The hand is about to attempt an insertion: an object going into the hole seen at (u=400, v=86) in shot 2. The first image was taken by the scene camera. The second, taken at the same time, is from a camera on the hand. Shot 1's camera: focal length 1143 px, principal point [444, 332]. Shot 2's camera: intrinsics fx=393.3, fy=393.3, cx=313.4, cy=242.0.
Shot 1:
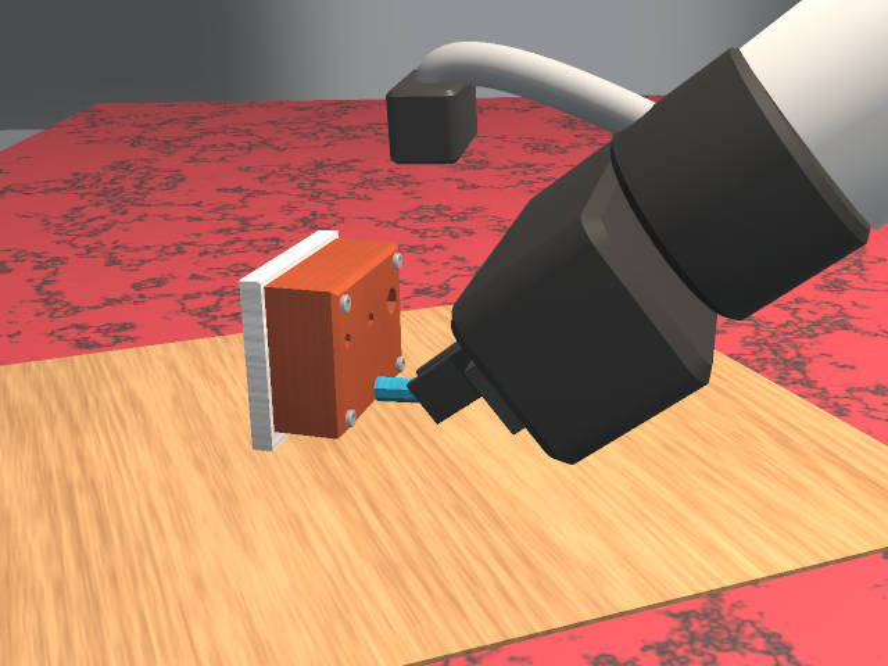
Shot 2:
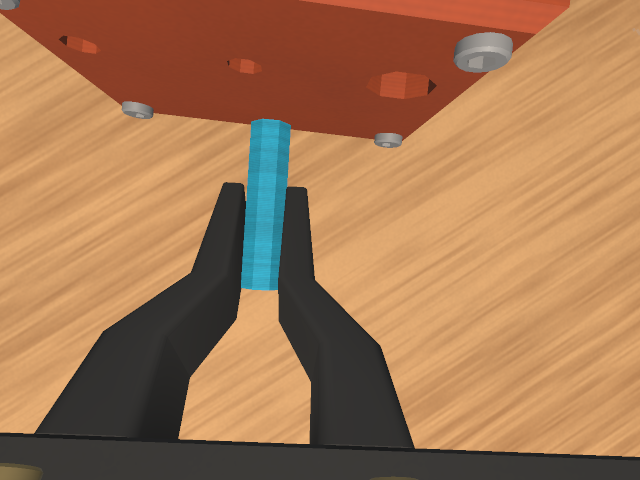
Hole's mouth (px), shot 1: [391, 300]
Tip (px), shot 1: [377, 388]
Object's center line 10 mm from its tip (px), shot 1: [404, 390]
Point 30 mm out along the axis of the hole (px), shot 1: [471, 307]
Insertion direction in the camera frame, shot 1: [-0.96, -0.08, 0.28]
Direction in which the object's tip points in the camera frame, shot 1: [-0.97, -0.03, 0.26]
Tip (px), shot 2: [271, 125]
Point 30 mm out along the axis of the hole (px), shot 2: [378, 296]
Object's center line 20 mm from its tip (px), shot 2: [265, 222]
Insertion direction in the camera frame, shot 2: [0.10, -0.99, -0.02]
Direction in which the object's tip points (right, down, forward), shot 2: [0.06, -1.00, 0.02]
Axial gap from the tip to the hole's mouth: 0.7 mm
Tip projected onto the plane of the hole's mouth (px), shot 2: [271, 122]
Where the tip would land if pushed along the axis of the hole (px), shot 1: [376, 388]

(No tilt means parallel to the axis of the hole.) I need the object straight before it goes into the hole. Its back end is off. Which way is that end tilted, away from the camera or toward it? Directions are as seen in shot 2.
Toward the camera.

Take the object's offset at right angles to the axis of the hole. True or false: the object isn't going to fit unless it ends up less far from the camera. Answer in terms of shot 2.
True

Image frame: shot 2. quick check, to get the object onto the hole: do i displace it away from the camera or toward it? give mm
toward the camera, 25.5 mm

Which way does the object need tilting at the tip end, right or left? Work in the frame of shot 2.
Right

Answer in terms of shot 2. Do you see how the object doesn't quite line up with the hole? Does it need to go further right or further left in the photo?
It needs to go further right.

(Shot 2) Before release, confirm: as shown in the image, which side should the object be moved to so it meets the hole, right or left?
Right
